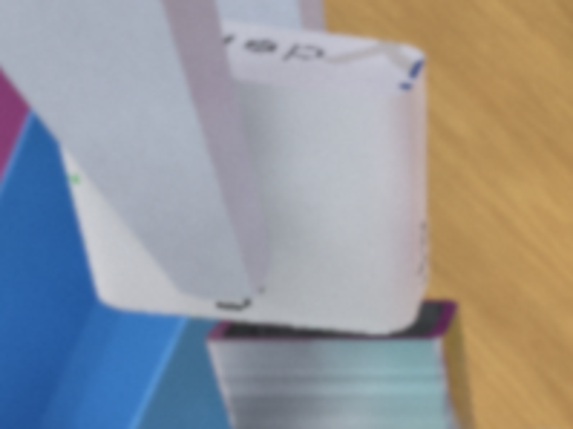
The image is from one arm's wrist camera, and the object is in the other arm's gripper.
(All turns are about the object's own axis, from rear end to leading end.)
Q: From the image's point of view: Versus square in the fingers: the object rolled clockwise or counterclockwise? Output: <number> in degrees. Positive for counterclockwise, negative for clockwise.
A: 3.2

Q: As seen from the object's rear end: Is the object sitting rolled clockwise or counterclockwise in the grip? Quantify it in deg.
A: 3.2 degrees counterclockwise
